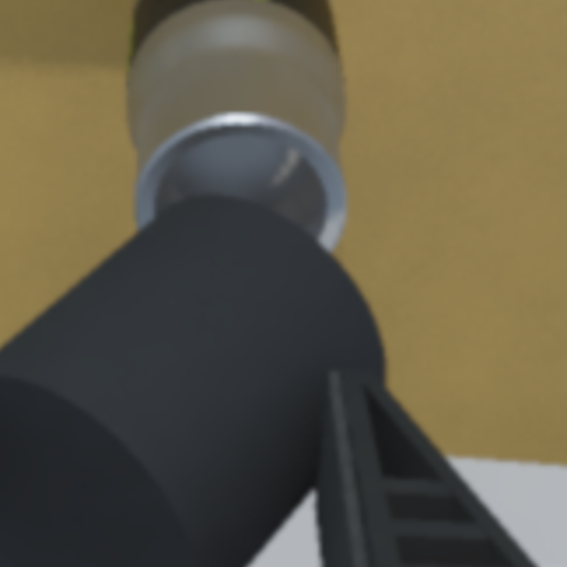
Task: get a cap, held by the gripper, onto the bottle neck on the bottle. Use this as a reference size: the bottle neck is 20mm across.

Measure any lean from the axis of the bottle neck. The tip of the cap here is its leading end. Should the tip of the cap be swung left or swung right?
It should be swung left.
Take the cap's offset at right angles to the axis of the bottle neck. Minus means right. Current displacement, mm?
-1.1 mm
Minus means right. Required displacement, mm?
1.1 mm
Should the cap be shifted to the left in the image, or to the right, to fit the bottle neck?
It should be shifted to the left.
